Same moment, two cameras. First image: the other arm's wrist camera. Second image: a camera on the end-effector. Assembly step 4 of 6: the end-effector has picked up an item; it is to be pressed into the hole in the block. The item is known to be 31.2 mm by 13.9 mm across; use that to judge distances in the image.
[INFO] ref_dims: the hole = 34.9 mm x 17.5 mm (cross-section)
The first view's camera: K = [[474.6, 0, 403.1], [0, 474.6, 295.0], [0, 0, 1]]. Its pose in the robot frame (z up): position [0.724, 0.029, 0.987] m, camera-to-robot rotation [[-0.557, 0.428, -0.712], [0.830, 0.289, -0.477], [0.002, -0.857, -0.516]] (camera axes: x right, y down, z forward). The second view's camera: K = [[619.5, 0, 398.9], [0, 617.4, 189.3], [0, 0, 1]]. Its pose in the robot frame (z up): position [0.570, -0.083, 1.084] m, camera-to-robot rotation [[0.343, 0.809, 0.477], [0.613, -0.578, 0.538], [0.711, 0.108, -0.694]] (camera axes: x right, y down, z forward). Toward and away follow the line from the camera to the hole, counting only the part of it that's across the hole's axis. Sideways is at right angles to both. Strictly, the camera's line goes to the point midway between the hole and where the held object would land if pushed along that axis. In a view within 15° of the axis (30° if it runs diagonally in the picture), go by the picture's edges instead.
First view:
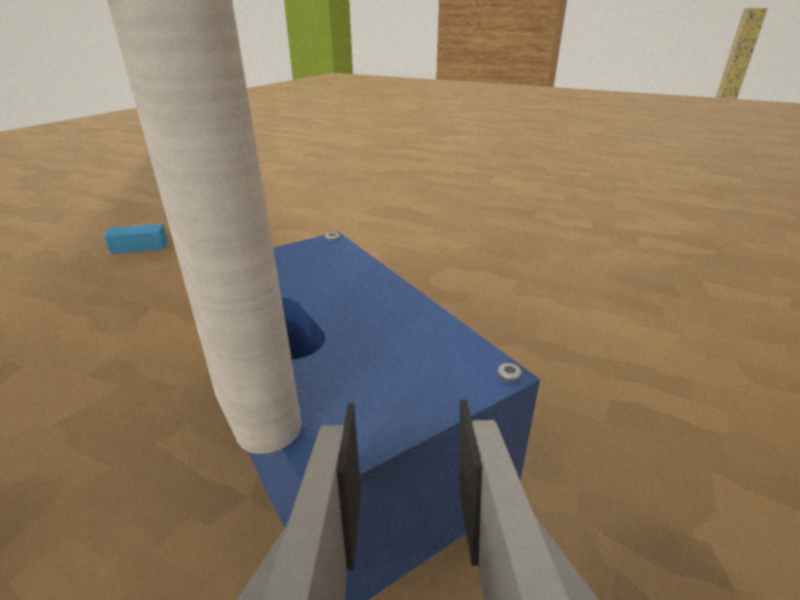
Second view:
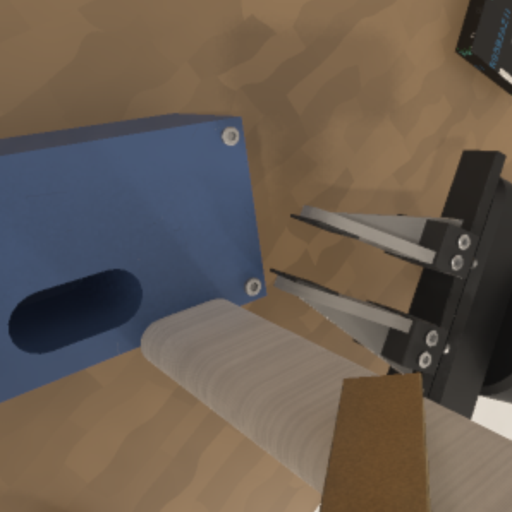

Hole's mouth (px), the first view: (282, 325)
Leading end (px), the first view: (256, 405)
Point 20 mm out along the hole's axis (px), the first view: (273, 265)
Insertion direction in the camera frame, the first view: [0.00, 0.86, 0.52]
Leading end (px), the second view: (190, 329)
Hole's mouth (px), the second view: (80, 309)
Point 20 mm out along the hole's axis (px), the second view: (107, 329)
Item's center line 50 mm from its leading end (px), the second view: (278, 383)
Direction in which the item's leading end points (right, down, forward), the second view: [-0.69, -0.11, 0.71]
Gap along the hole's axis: 1 mm
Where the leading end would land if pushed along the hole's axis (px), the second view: (188, 328)
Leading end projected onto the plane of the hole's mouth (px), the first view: (257, 409)
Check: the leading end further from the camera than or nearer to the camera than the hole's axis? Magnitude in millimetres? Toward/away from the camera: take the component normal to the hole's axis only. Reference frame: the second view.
Further, 32 mm
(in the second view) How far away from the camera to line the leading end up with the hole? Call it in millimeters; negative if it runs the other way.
-32
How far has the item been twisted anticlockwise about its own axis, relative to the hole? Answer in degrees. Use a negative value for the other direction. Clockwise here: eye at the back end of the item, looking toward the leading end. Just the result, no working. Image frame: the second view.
0
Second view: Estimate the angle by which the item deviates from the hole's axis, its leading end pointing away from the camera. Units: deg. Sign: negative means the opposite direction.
+1
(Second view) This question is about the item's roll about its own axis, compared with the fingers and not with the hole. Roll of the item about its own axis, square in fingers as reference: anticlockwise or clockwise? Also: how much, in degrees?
0 deg
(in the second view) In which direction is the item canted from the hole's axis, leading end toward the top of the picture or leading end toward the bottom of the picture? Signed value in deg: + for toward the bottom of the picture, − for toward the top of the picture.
-1
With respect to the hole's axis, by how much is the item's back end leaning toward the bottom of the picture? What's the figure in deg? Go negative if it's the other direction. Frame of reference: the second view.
+1
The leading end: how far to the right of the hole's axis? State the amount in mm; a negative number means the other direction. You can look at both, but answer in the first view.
-10
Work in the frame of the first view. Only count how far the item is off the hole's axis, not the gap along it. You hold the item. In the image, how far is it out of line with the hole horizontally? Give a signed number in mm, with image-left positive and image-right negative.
+10 mm
